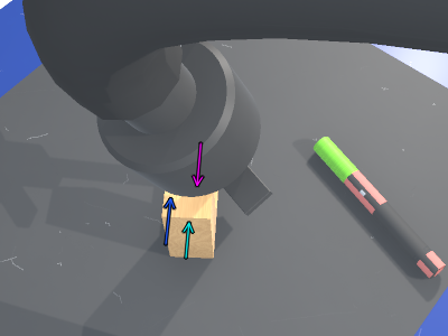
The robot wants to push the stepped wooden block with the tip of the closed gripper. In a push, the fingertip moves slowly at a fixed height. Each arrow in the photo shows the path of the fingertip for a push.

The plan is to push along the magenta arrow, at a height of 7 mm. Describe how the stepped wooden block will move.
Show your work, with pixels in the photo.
The push goes from (200, 143) to (197, 185).
In the photo, it goes mostly down.
The center of mass is at (192, 212). Projected to the push's height, it's at (193, 224).
The push's line passes through the center of mass.
Pushing down, through the center of mass, slides it with almost no turn.
Answer: It slides along with almost no turn.
